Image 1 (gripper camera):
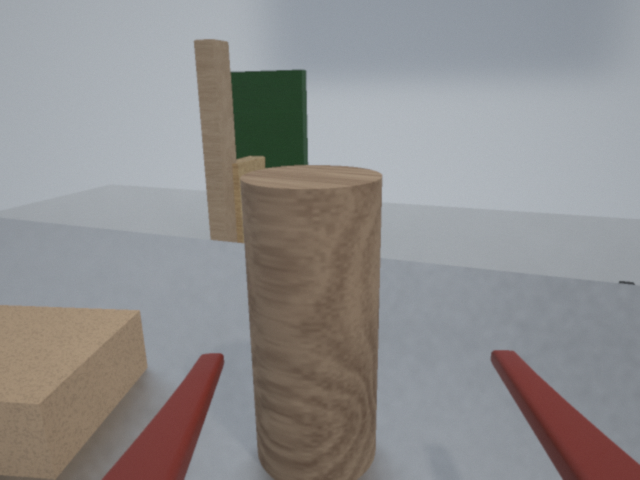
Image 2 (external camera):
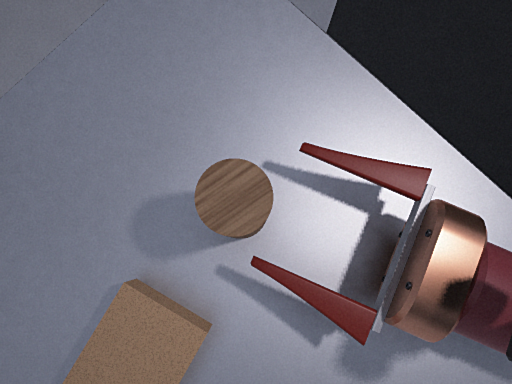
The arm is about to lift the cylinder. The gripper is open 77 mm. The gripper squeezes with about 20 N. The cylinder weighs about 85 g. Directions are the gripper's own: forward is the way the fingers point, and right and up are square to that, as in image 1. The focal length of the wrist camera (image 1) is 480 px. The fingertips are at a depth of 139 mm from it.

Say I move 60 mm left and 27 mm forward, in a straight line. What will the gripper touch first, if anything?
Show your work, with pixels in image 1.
Path of the gripper's tip: (357, 357) to (176, 318)
Height above the table: 49 mm to 49 mm
After 36 mm, a finger hits the cylinder at (373, 336).
Answer: The cylinder

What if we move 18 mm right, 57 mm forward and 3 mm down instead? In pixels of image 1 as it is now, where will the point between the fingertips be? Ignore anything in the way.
(391, 288)
